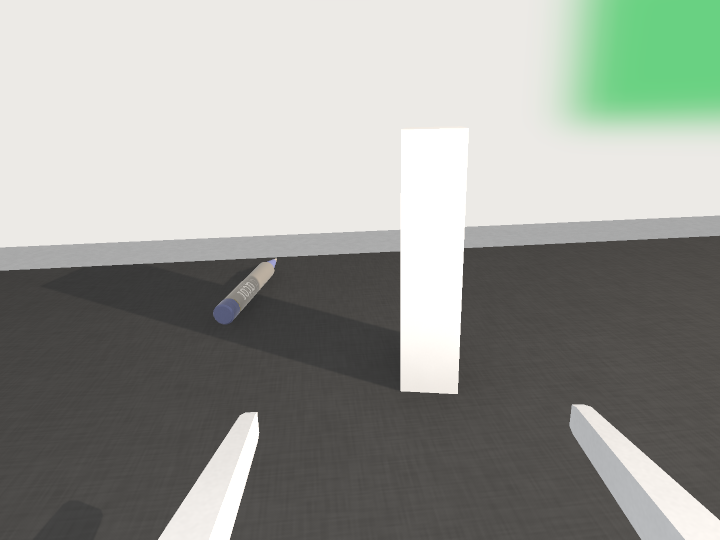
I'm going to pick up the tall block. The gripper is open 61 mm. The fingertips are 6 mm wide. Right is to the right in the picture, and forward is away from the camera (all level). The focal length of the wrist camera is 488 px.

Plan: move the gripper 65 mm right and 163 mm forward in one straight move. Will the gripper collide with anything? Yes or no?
Yes
